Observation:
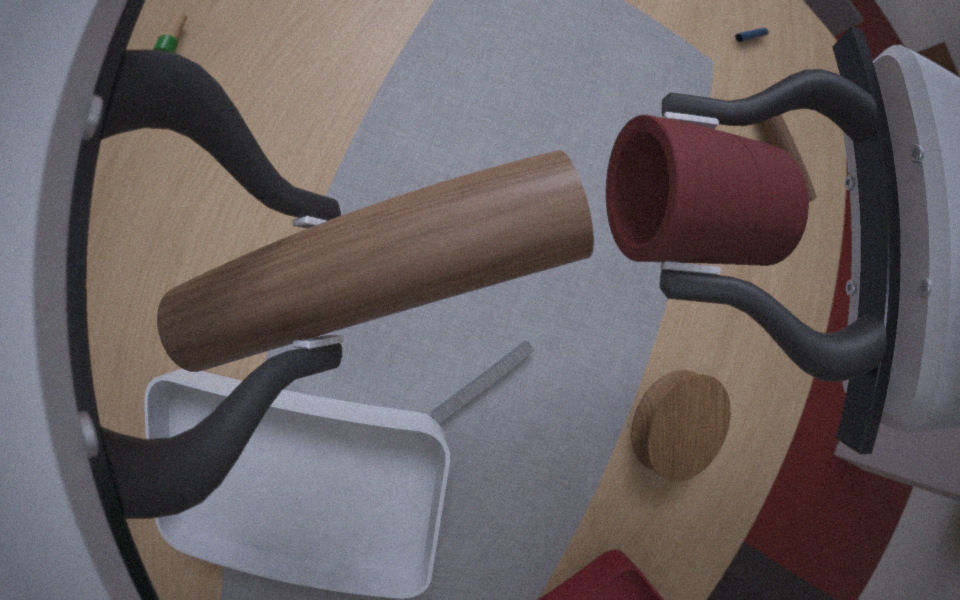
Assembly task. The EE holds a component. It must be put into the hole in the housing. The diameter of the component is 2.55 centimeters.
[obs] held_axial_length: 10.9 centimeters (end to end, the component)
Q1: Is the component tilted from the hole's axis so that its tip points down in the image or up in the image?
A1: up
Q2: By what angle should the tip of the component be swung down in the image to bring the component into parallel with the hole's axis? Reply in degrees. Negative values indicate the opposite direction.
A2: +17
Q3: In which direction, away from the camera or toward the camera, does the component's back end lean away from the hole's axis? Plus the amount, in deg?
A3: 5° away
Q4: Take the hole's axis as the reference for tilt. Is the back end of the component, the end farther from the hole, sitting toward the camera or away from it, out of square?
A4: Away from it
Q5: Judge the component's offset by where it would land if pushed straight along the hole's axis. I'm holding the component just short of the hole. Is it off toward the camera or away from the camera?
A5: It's off away from the camera.
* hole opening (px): [635, 187]
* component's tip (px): [572, 204]
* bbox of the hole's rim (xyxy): [611, 131, 666, 244]
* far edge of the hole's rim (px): [611, 186]
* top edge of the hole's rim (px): [637, 131]
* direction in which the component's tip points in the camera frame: [0.96, -0.27, -0.05]
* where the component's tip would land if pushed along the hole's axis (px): [629, 207]
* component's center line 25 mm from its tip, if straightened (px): [462, 201]
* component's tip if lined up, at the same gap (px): [577, 182]
